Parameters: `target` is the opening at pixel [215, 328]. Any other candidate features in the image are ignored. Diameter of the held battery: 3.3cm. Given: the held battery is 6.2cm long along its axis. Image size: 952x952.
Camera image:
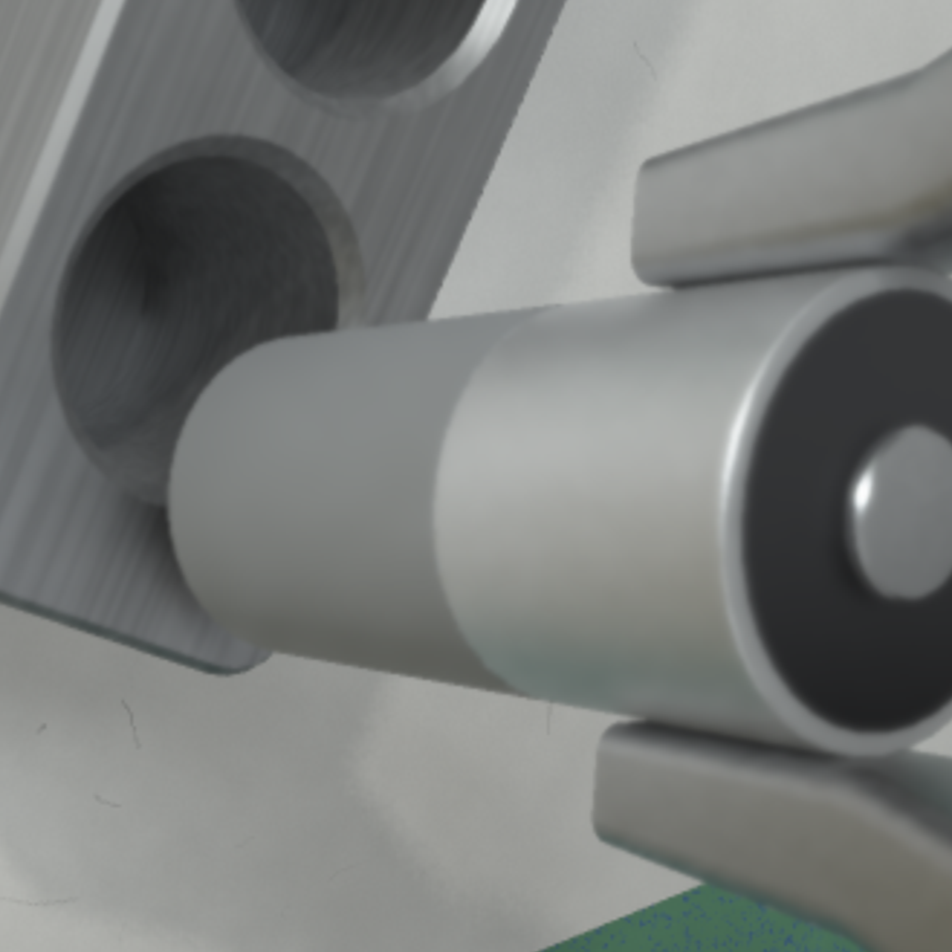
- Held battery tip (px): (299, 496)
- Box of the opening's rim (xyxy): [69, 155, 349, 490]
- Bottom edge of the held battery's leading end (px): (270, 651)
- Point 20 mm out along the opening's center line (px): (341, 351)
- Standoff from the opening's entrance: 6.0 mm
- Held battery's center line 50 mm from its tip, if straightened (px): (719, 635)
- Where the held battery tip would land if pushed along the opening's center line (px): (264, 484)

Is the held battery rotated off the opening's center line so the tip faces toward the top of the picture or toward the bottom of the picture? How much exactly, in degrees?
Down, 10.8°

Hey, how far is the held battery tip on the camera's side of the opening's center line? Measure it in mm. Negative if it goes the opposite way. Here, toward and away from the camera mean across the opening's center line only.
-12.0
